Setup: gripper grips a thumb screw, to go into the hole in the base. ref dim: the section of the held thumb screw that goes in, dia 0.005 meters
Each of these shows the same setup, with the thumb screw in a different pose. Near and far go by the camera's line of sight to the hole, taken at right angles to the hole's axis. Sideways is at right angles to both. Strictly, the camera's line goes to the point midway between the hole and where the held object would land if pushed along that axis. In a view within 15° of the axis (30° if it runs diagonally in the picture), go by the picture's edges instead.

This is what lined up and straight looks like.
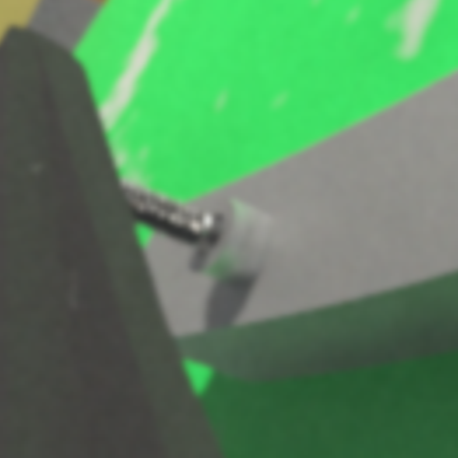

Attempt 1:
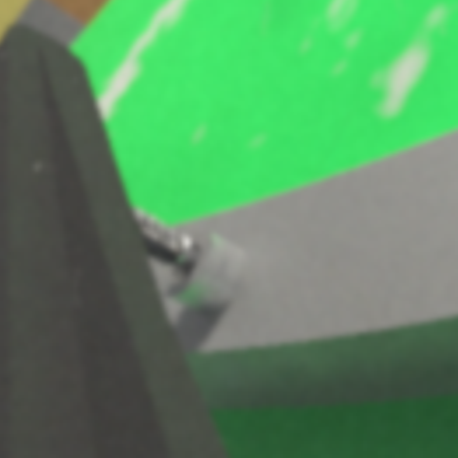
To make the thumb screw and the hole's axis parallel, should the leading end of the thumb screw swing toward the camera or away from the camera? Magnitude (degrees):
toward, 5.7 deg
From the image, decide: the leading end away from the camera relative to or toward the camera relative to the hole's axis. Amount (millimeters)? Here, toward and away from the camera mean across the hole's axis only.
toward, 2 mm
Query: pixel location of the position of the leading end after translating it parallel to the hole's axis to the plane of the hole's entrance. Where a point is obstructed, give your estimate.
(193,261)

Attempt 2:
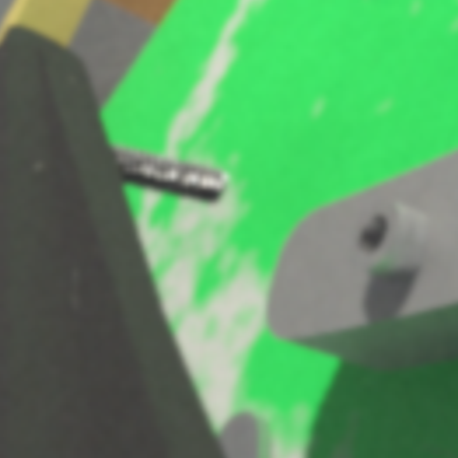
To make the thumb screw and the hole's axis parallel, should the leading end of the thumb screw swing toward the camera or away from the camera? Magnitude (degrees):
toward, 3.9 deg
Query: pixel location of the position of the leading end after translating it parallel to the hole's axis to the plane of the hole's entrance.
(364,246)

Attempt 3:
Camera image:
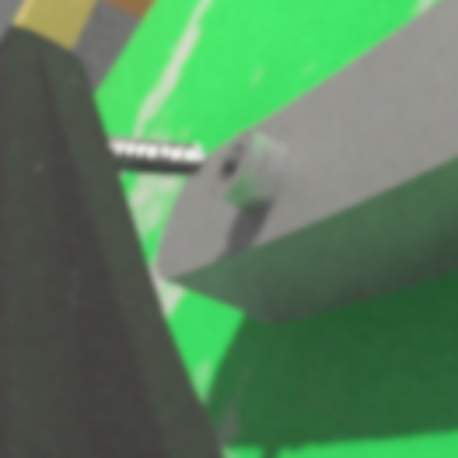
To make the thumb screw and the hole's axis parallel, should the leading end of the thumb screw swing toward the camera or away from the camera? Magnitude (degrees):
toward, 29.2 deg
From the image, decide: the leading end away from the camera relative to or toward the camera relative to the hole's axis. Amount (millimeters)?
away, 4 mm
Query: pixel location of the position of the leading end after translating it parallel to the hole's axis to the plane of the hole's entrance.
(217,172)

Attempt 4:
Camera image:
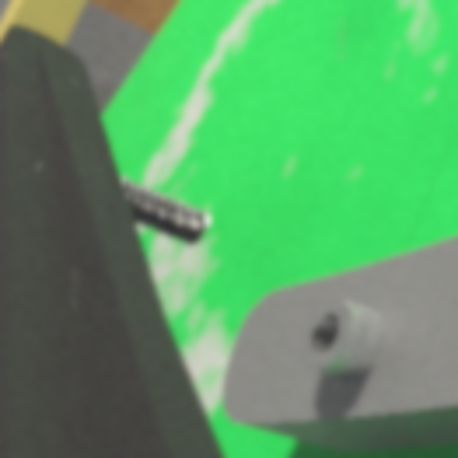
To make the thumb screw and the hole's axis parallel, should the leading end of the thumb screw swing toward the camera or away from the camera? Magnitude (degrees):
toward, 0.5 deg
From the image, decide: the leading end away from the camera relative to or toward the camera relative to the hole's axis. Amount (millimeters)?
0 mm
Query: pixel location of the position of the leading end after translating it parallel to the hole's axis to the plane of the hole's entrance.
(344,285)

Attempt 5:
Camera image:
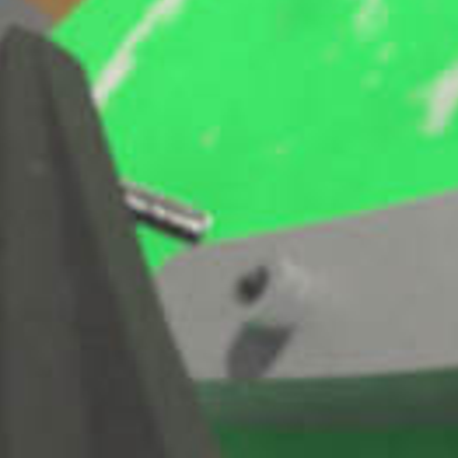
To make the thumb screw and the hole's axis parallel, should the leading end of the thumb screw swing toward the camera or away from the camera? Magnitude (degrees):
away, 6.4 deg
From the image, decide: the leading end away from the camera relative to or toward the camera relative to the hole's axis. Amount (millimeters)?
away, 3 mm
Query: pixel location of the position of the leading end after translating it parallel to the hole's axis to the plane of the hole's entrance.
(252,264)

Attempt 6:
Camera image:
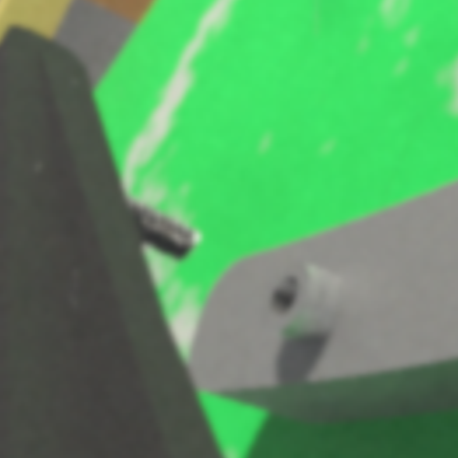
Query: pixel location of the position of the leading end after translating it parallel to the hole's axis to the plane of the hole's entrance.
(291,286)

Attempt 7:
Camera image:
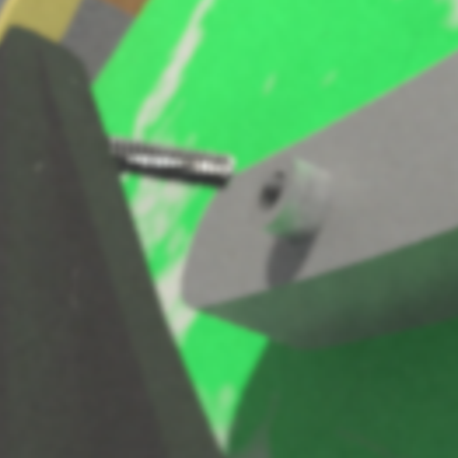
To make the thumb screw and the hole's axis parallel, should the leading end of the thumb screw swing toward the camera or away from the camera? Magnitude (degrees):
toward, 3.0 deg
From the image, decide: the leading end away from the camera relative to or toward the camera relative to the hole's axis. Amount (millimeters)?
0 mm
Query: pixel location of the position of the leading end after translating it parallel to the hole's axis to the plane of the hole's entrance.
(270,192)
